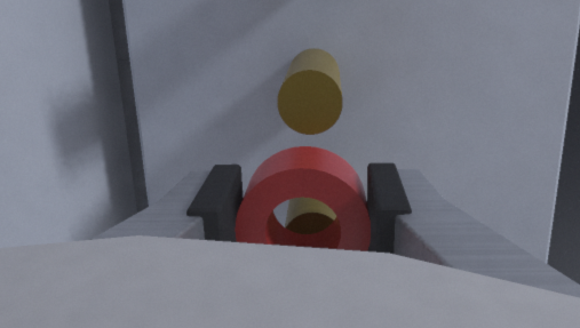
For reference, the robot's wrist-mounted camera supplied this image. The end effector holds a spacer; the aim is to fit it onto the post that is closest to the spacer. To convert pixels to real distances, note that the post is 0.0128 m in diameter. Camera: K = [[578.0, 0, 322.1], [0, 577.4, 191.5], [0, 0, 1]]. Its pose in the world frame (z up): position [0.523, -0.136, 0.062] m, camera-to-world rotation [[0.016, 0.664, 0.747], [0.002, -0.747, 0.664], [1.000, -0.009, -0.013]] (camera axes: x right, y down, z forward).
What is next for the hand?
Move the spacer 2.1 mm to the right and 8.8 mm further from the camera. Then push it straight on.

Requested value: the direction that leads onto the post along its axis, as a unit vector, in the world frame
[0.47, 0.88, 0.00]

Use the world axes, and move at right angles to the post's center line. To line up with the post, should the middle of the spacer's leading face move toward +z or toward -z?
+z

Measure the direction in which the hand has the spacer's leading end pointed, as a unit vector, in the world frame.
[0.47, 0.88, 0.00]

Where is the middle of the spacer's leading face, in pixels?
[305, 203]

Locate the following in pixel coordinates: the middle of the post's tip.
[312, 240]

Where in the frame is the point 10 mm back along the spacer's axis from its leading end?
[304, 223]

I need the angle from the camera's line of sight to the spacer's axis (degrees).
22

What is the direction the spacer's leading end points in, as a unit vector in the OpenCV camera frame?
[0.01, -0.35, 0.94]

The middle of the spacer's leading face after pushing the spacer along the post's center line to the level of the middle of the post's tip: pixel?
[306, 201]
